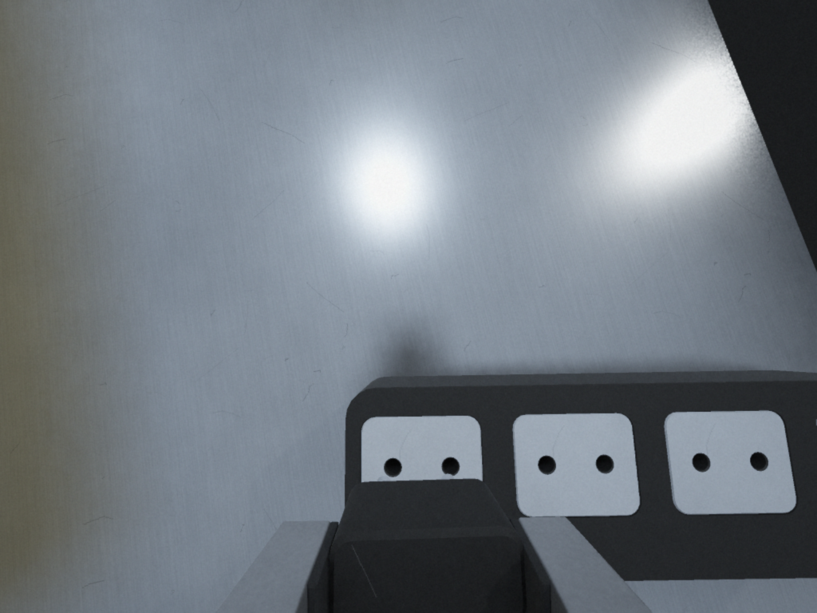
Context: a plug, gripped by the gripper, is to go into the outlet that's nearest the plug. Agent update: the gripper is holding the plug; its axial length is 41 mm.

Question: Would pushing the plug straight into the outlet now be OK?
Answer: No. Shift the plug 2.2 mm right and 0.6 mm towards the camera. Then push it straight in.
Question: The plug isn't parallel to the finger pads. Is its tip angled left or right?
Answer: Left
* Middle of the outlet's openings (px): (421, 467)
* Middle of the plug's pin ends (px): (415, 481)
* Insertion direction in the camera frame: [0.00, 0.13, 0.99]
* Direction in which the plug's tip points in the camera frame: [-0.03, 0.13, 0.99]
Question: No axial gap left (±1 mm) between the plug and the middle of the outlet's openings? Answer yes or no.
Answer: No
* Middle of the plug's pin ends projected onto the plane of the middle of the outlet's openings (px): (415, 469)
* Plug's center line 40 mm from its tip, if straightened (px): (420, 579)
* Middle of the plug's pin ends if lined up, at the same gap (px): (422, 479)
